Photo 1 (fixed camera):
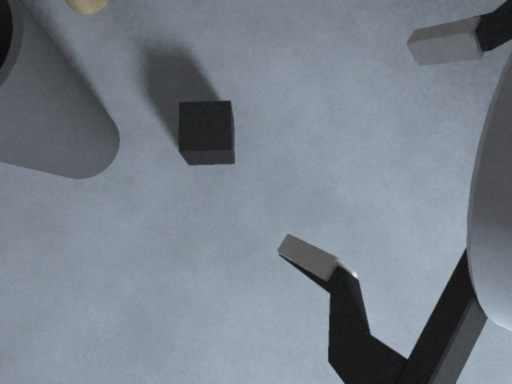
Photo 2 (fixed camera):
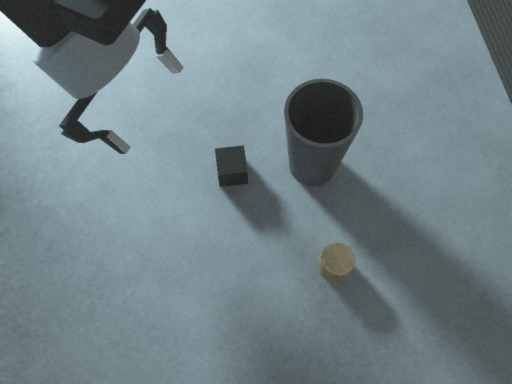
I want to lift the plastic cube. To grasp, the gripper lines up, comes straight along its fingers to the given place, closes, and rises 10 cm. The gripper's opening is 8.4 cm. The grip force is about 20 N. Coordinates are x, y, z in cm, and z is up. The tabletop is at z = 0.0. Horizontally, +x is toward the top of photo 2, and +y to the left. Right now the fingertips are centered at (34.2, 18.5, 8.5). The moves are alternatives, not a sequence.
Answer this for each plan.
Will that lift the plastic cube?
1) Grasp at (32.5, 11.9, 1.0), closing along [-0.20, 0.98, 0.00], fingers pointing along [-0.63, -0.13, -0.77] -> Yes.
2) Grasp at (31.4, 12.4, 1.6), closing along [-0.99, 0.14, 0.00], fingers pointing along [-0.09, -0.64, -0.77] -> Yes.
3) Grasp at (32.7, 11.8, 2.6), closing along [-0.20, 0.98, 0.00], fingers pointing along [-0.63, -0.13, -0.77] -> Yes.
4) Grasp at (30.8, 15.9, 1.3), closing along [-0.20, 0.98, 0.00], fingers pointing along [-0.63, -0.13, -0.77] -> No.
